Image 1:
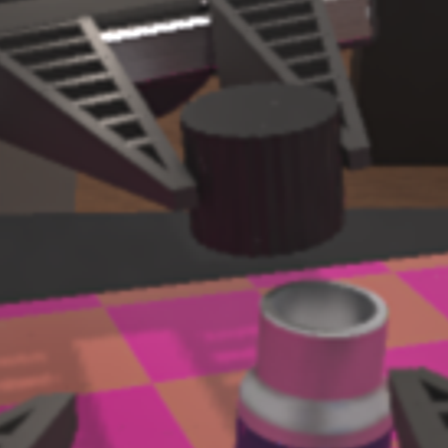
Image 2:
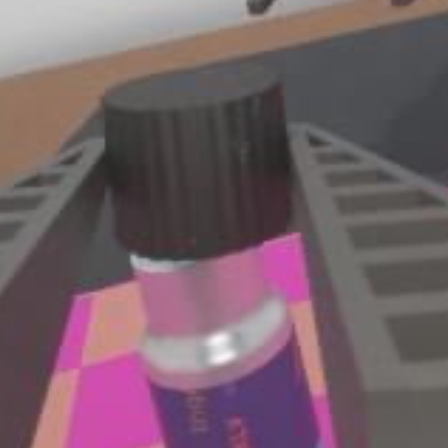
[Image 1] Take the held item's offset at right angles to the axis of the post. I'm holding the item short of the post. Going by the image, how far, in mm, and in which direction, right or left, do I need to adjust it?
13.1 mm, right

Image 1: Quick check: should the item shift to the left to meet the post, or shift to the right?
It should shift to the right.

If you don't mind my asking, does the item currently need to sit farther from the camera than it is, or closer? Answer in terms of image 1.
closer

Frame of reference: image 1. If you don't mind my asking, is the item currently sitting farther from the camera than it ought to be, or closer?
farther

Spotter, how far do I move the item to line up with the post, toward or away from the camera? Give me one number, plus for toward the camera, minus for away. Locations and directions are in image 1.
+17.0 mm

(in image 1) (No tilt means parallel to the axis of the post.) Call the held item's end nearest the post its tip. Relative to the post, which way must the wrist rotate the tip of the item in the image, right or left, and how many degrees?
Left, 7 degrees

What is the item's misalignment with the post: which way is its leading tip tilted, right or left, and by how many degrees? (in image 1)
Right, 7 degrees

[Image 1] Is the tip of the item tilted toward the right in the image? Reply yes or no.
yes

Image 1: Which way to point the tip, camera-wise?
Toward the camera.

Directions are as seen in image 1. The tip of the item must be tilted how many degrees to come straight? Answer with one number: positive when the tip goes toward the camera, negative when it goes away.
+3°
